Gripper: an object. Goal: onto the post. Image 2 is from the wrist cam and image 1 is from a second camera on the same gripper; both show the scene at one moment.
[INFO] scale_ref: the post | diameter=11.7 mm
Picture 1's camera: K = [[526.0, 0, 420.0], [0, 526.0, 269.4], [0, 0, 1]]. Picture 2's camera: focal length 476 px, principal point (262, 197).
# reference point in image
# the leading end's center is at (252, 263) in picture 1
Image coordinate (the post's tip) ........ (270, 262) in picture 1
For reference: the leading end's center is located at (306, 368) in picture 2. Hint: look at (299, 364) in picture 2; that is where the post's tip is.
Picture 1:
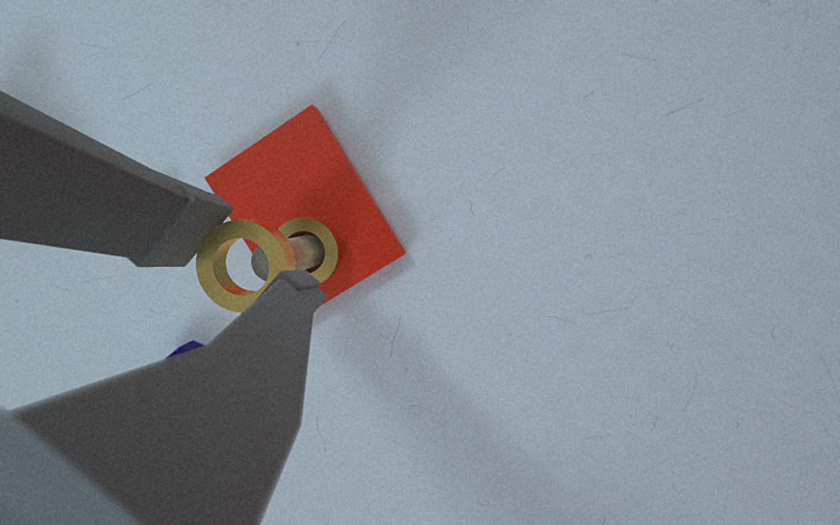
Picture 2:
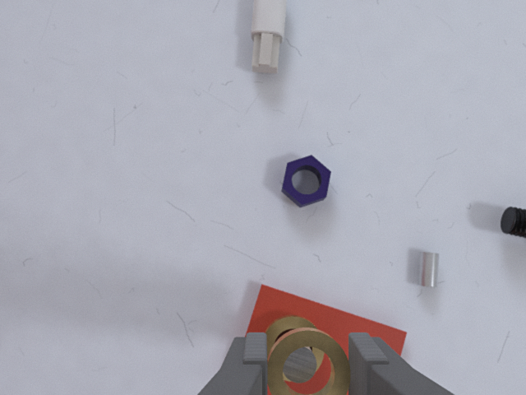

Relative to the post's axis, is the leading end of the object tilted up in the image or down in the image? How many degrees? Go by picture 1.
0°
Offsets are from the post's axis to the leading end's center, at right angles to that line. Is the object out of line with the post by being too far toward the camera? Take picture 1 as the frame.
No
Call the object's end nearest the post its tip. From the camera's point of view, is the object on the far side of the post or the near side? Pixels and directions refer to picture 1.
The far side
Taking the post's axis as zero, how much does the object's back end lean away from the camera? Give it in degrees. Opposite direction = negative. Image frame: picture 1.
0
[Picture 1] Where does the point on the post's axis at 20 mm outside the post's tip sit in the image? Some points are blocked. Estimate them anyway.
(241, 270)
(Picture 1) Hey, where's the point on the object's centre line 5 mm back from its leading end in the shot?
(244, 265)
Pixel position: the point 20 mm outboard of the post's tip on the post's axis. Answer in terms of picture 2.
(304, 378)
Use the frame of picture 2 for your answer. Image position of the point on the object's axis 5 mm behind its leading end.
(307, 371)
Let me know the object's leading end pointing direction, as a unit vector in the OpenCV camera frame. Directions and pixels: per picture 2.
[0.00, 0.15, 0.99]
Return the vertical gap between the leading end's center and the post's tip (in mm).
9.1 mm
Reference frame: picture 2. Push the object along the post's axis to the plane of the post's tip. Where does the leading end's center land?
(303, 362)
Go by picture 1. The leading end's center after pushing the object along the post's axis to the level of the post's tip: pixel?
(265, 260)
